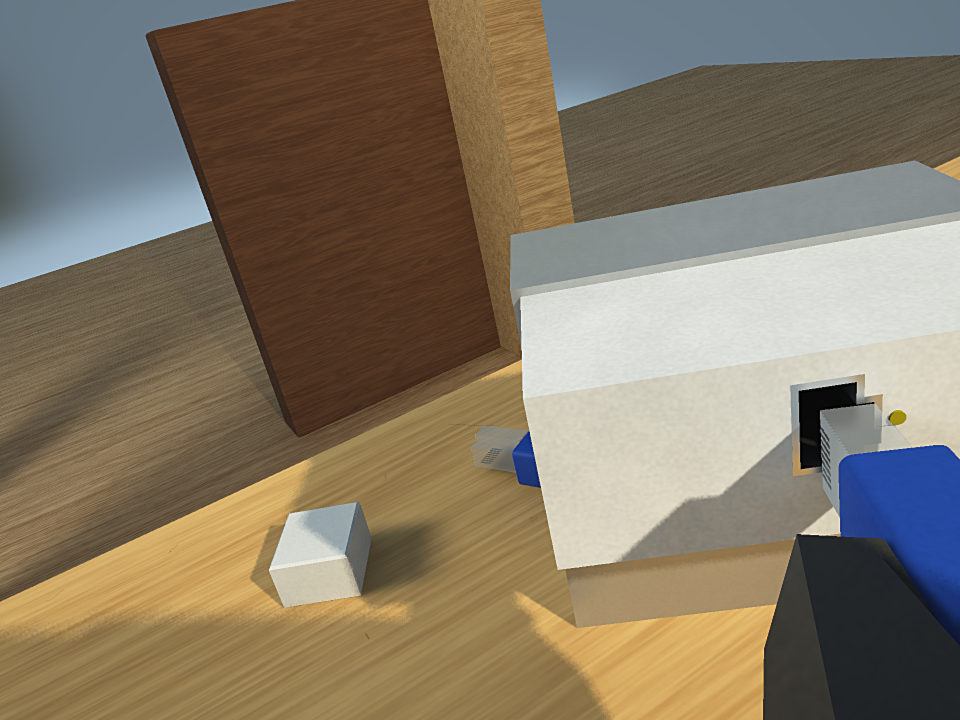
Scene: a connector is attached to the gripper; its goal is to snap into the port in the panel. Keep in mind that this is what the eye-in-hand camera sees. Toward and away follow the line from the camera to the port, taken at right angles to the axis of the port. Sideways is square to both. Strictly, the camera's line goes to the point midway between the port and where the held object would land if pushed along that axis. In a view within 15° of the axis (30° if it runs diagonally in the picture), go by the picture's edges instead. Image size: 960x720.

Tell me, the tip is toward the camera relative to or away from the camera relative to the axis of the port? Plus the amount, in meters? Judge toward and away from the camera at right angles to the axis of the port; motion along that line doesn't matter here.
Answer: Away, 0.0035 m
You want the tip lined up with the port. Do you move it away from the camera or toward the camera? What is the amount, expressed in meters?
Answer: Toward, 0.0035 m
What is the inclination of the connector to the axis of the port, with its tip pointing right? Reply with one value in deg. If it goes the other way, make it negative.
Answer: +1
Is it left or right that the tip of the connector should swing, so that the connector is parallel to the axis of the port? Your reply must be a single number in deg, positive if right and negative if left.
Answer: -1
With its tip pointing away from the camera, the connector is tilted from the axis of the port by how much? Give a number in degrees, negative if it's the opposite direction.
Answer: +5
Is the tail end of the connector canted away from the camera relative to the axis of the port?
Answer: No
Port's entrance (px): (827, 426)
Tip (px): (847, 446)
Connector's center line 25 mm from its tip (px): (931, 570)
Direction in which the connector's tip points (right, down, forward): [0.11, -0.39, 0.91]
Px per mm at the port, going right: 8.2
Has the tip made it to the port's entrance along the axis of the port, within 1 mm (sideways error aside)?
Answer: Yes
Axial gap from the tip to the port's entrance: 0.0009 m
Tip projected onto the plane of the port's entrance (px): (845, 442)
